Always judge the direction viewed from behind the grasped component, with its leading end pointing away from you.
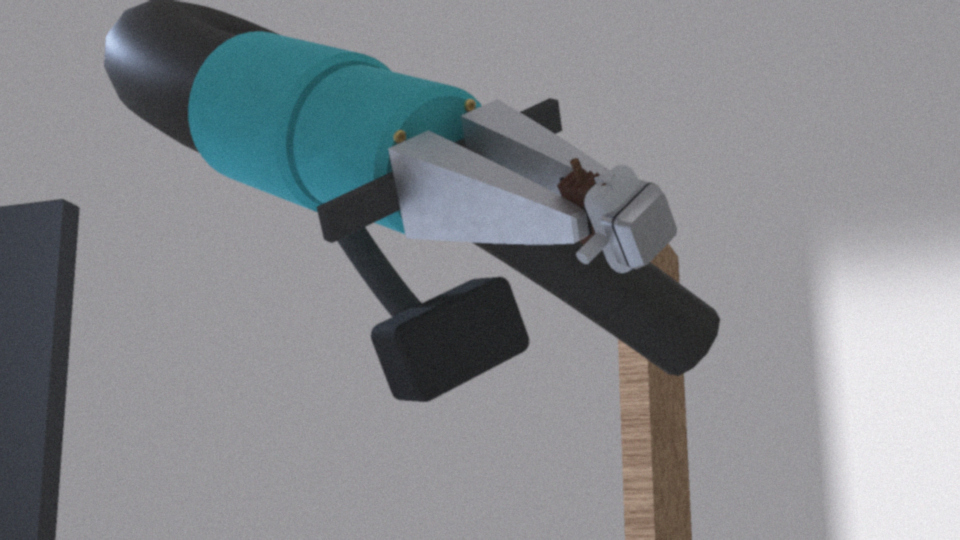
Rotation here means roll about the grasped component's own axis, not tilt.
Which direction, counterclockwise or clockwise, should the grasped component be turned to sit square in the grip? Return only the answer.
counterclockwise
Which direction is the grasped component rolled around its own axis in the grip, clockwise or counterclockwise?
clockwise
